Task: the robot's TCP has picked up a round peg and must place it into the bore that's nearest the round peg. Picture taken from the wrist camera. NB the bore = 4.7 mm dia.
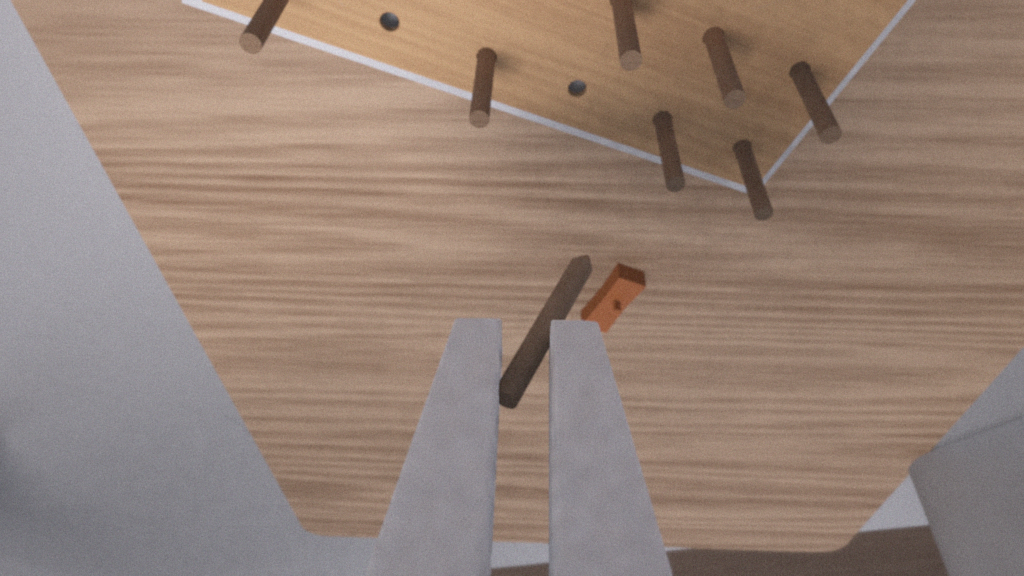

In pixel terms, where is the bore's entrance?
(577, 88)
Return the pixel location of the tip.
(586, 256)
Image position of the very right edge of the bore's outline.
(586, 88)
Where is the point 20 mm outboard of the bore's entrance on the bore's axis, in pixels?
(579, 135)
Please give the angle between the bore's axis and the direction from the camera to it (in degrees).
31°
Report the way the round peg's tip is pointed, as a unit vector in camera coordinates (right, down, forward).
[0.44, -0.68, 0.59]
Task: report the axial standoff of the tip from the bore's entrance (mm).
61.4 mm
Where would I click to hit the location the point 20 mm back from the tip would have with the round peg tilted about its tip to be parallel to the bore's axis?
(591, 340)
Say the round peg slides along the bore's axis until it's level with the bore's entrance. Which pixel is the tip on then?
(577, 82)
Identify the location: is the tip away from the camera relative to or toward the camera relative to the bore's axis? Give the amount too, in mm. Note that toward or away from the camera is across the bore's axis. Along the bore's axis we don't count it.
toward, 1.7 mm
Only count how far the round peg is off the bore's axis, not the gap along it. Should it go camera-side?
No.
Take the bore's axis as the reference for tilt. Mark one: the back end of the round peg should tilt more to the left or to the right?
right
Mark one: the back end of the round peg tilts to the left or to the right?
left
